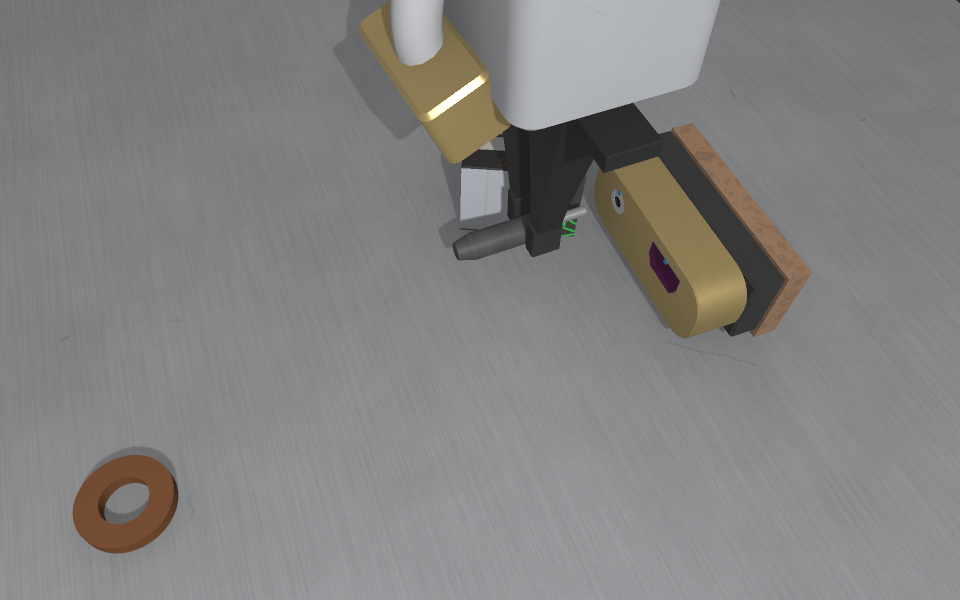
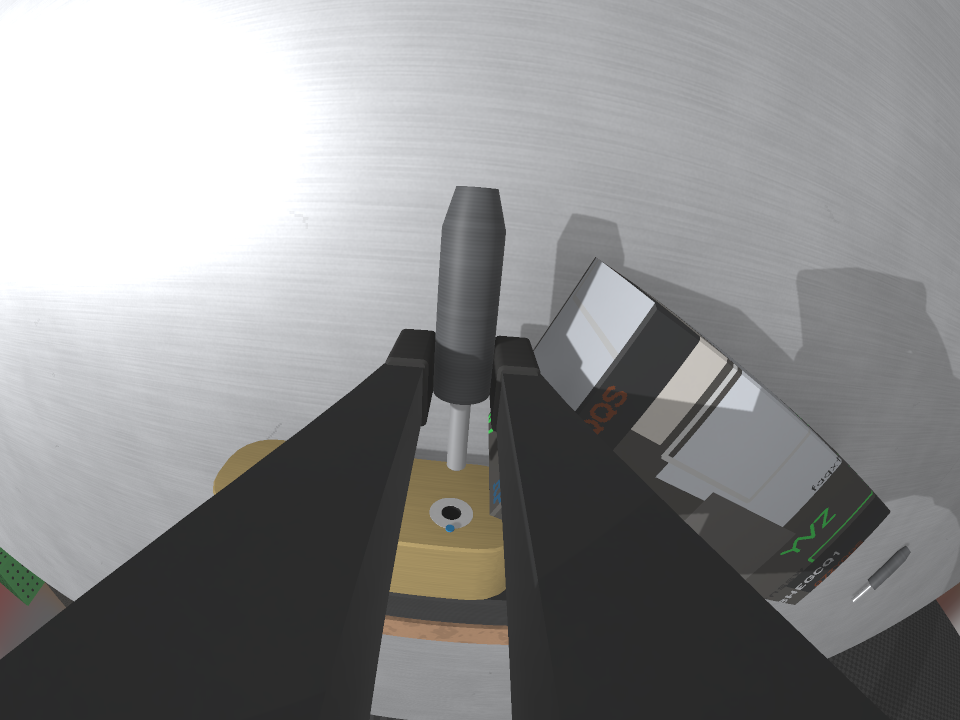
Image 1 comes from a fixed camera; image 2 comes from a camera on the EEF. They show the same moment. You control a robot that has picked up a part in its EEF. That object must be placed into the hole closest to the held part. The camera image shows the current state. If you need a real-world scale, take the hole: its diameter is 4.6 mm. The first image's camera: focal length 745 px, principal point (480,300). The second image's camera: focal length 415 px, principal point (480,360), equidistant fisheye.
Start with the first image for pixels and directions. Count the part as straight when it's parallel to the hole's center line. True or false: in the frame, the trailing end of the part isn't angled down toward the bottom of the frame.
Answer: False
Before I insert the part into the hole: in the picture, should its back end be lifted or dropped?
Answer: Lifted
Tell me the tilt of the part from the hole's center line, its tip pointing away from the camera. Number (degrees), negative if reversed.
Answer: -1
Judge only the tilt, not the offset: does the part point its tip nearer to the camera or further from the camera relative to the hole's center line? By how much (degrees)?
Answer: 1° nearer
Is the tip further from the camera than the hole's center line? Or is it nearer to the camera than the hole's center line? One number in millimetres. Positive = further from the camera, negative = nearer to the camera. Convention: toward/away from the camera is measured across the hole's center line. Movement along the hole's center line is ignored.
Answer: 0.0
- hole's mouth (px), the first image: (617,201)
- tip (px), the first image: (585,210)
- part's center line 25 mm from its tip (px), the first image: (528,228)
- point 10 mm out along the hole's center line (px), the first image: (595,207)
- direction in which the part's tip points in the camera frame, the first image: [0.92, -0.31, 0.22]
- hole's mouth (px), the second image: (451,512)
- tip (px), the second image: (456,466)
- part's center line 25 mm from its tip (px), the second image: (463,356)
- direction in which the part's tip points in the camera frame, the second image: [-0.08, 0.92, 0.38]
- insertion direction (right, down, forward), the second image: [-0.10, 0.90, 0.42]
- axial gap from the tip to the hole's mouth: 14.2 mm
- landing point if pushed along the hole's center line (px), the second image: (451,513)
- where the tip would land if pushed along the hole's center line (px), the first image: (617,201)
